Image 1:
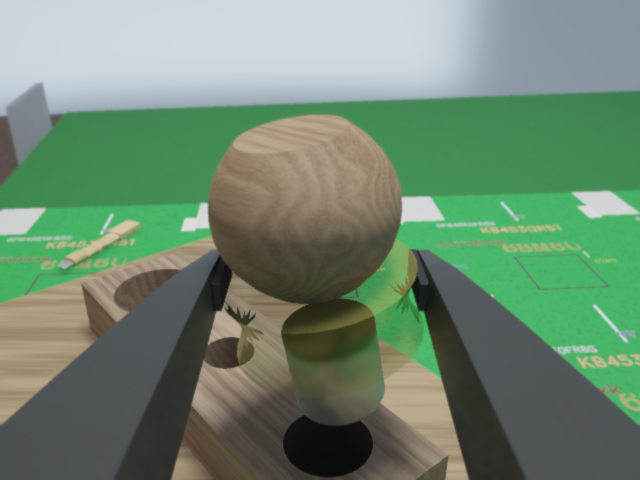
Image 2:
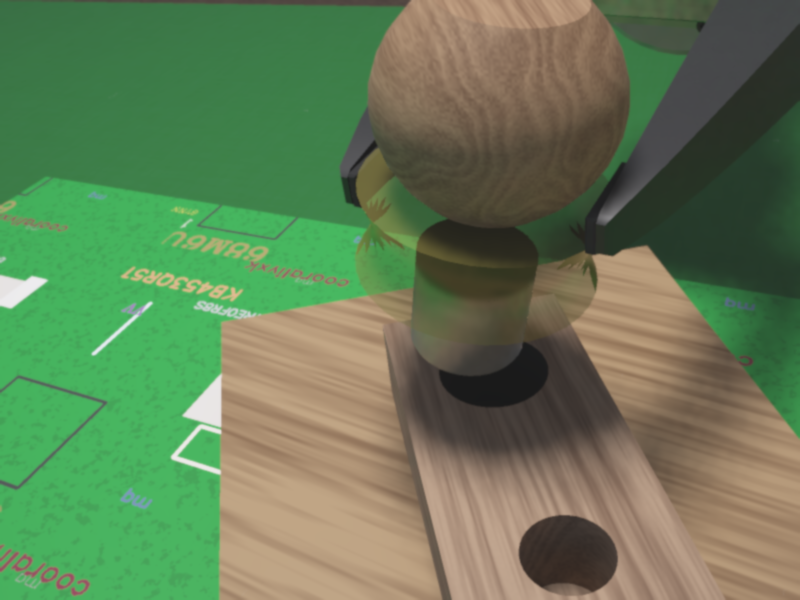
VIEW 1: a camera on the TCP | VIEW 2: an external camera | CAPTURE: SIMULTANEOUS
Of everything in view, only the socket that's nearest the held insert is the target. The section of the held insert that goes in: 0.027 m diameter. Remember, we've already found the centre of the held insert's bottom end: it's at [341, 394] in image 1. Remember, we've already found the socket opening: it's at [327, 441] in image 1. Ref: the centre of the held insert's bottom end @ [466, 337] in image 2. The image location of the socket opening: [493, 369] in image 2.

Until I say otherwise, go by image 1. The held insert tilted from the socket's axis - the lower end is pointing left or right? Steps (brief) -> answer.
Lower end at [341, 394]
50 mm back along its center line: [313, 250]
If it were straight, that would be at [344, 248]
The difference has a component of 30.7 px left
At about 3.75 px/mm, that's 30.7 / 3.75 = 8.2 mm
Its upper end leans asin(8.2 / 50) = 9° that way, so its lower end points right
=> Right

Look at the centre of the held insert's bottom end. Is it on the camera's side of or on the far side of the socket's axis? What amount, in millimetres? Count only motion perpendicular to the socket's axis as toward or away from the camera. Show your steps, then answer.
Image 1: lower end at [341, 394], socket at [327, 441]
Image 2: lower end at [466, 337], socket at [493, 369]
Let g be the gap along the axis, d the offset away from image 1's camera, and s the offset to the right in image 1
s ≈ 3.8 mm
In image 1 it looks 13.5 mm out along the axis: 0.71 g + 0.71 d - 0.01 s = 13.5
In image 2 it looks 8.0 mm out along the axis: 0.76 g - 0.58 d + 0.31 s = 8.0
Solving: g = 13.3 mm, d = 5.7 mm
=> 5.7 mm to the far side
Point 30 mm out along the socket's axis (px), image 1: [328, 362]
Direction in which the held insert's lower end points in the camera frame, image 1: [0.16, 0.88, 0.44]
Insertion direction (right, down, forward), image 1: [0.00, 0.90, 0.44]
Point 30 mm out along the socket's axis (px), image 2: [488, 271]
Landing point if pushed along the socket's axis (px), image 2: [469, 379]
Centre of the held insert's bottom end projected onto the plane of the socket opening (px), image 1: [340, 428]
